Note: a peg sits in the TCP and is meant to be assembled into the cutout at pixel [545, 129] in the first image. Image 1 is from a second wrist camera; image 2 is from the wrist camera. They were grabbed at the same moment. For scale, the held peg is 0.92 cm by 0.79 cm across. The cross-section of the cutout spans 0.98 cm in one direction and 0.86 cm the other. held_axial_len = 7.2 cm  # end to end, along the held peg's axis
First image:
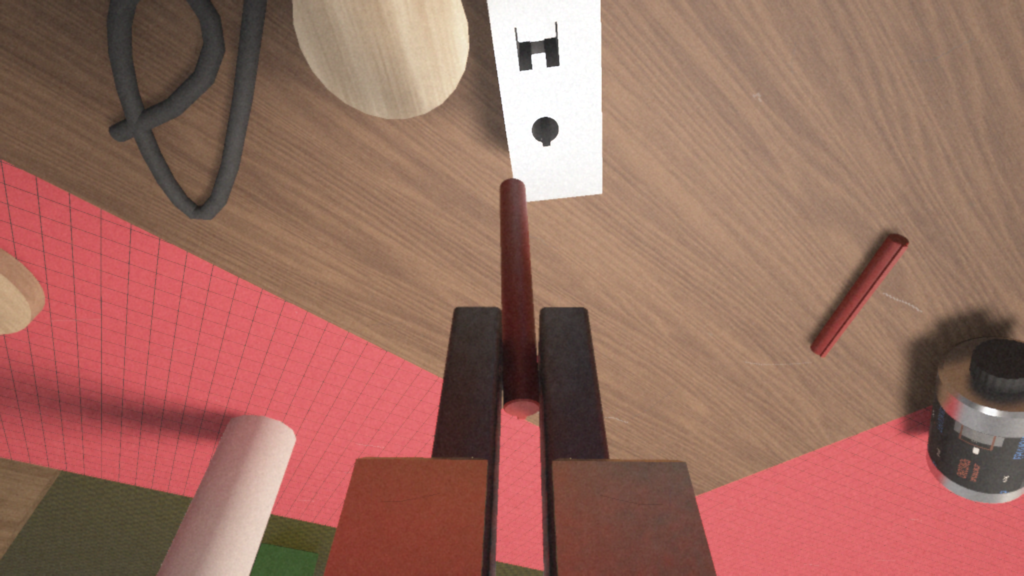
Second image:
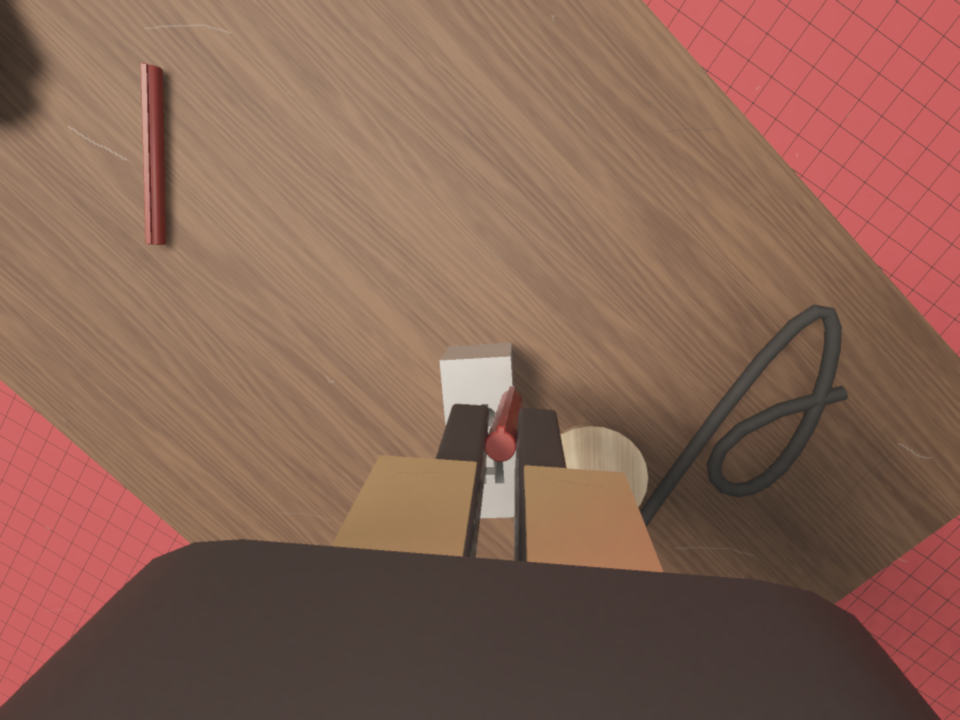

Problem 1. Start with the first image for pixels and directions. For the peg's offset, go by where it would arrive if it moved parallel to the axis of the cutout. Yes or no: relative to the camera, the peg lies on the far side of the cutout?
Yes
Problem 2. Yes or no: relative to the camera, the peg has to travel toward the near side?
Yes
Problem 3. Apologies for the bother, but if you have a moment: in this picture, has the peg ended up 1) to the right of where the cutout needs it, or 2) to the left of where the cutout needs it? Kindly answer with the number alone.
2
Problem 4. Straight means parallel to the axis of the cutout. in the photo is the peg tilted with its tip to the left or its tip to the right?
left
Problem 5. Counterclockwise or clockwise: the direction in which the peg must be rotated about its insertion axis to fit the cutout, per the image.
counterclockwise
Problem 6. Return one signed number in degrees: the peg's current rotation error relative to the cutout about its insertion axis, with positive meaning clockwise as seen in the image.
7
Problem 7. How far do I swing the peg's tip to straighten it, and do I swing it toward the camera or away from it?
7°, away from the camera
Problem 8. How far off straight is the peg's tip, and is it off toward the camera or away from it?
7°, toward the camera
